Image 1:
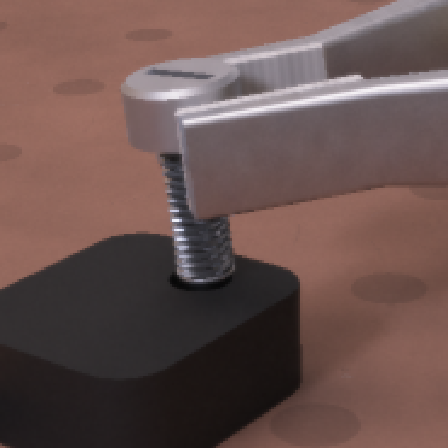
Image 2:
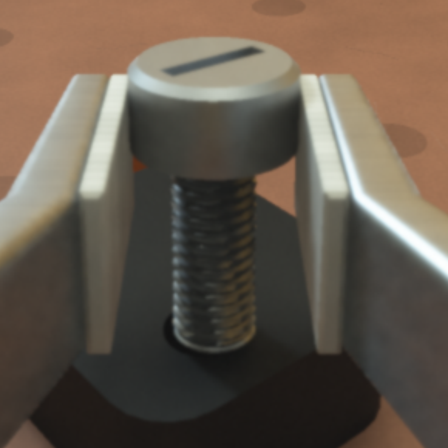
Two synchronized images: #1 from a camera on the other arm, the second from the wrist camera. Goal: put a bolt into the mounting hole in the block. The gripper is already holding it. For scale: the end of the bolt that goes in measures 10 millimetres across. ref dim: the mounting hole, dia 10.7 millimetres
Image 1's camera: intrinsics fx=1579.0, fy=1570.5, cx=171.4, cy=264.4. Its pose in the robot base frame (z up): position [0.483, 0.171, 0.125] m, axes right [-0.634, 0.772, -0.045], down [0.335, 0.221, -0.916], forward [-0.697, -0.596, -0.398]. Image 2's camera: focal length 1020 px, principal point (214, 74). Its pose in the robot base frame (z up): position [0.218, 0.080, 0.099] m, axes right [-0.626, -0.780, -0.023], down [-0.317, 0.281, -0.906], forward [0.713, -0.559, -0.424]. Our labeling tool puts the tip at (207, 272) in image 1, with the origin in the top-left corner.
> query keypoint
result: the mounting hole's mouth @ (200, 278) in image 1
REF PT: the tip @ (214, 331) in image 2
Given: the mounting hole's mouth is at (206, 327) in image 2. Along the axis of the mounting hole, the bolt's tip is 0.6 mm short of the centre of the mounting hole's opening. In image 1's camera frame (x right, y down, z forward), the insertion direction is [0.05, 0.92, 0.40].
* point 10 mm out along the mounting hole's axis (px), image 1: (198, 222)
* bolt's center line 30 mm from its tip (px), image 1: (182, 101)
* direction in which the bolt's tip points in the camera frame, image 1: [0.14, 0.91, 0.39]
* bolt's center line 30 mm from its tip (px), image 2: (214, 99)
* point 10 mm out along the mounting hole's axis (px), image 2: (204, 260)
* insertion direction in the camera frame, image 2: [0.02, 0.91, 0.42]
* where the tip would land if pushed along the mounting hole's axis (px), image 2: (214, 335)
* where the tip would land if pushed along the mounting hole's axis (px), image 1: (207, 275)
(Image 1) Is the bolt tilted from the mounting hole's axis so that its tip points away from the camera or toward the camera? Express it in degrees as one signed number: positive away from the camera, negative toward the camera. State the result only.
0
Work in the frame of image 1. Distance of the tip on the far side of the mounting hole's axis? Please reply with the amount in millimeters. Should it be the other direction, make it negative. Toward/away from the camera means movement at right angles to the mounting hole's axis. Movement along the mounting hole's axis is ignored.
1.2
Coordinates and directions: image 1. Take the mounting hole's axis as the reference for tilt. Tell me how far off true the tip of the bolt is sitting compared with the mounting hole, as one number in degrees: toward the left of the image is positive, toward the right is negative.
-5°
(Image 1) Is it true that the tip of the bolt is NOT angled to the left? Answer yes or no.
yes
